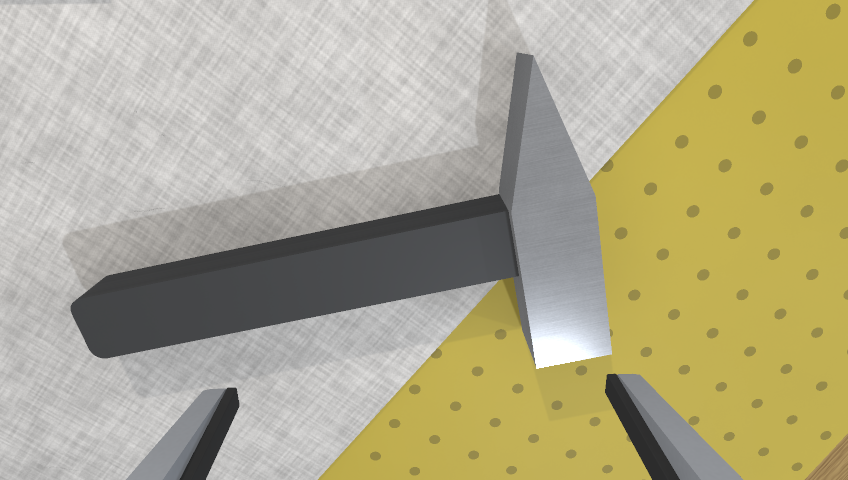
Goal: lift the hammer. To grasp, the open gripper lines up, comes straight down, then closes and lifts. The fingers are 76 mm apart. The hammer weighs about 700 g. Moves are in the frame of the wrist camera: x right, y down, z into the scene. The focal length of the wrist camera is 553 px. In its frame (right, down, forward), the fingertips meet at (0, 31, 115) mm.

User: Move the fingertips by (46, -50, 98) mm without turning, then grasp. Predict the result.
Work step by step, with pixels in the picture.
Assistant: Open fingertips: (444, 193) and (641, 187)
Their height above the table: 11 mm
Way in: clear.
The fingers overlap it by 19 mm from their tips.
Width at the pads: 30 mm
Once gripped, the pads press on it about 10° from head-on.
Weight: about 700 g
Center of mass: (527, 242), 21 mm horizontally from the middle of where it's gripped
The pads can hold that.
Answer: It's held firmly, and lifts cleanly.
